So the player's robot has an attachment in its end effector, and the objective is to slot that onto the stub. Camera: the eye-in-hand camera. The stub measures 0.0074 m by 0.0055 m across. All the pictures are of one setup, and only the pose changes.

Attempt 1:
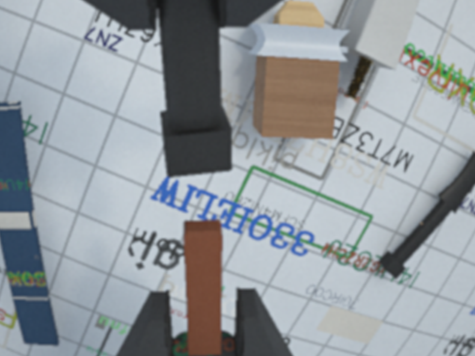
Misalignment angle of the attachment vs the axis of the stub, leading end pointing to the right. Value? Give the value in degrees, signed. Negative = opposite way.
+1
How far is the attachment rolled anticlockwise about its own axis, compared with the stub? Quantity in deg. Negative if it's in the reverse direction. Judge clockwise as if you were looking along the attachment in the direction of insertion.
+6
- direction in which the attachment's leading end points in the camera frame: [0.06, 0.87, 0.50]

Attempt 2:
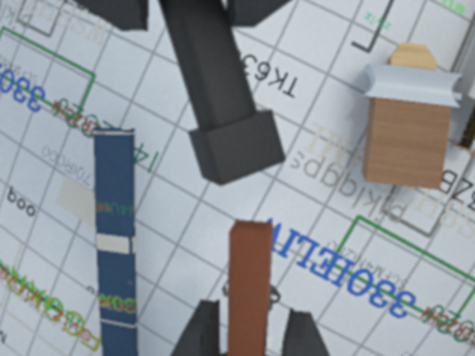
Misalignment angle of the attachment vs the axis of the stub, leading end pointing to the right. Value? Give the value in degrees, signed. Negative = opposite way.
+16
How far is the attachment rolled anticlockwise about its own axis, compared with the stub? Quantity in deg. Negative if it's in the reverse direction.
+34
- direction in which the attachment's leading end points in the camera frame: [0.30, 0.95, 0.12]

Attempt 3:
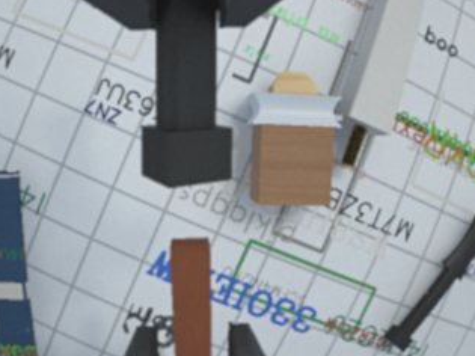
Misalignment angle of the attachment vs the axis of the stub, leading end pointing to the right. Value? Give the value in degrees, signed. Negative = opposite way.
-2
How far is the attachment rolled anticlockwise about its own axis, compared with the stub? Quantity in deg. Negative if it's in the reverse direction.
+31
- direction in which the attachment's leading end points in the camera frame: [0.00, 0.99, 0.14]

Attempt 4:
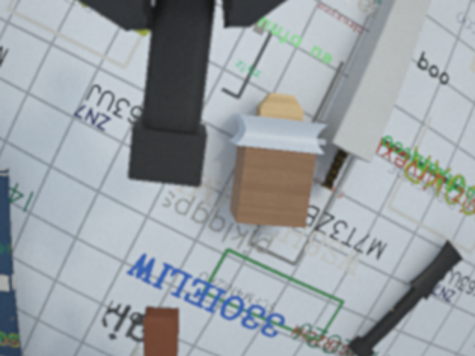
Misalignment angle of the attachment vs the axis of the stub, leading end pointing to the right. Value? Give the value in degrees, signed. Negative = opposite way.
-4
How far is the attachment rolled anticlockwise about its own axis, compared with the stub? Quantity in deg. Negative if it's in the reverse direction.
0
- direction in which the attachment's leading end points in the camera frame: [-0.12, 0.97, 0.22]

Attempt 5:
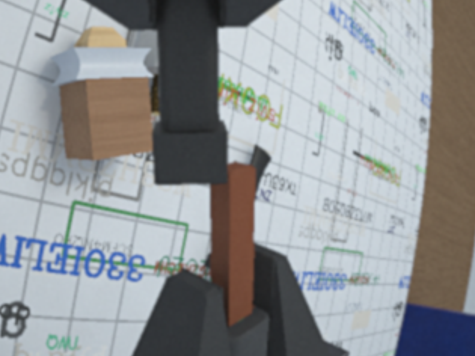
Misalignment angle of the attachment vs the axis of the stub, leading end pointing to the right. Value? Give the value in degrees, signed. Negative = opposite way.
-1
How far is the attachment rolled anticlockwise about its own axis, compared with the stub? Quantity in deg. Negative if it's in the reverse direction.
-41
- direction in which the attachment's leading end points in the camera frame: [0.02, 0.97, 0.24]

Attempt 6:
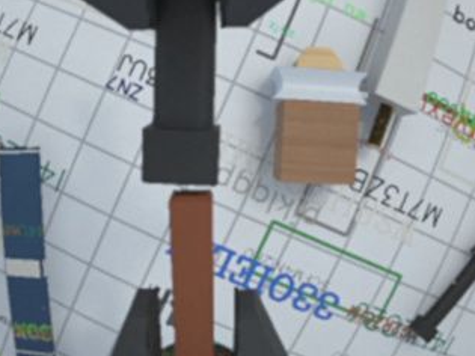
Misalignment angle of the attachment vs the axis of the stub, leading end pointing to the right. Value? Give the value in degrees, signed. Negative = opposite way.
-3
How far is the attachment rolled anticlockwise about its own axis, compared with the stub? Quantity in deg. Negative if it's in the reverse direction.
0
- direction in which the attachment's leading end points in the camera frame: [-0.03, 0.99, 0.14]

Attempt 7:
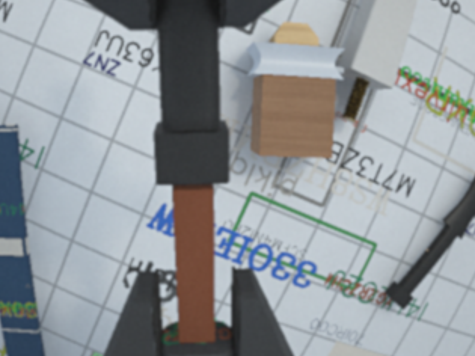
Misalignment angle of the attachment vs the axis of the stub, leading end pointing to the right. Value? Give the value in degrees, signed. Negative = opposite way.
0
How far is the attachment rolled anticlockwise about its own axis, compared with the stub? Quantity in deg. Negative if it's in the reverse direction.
0
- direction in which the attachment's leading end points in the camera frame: [0.03, 0.97, 0.23]
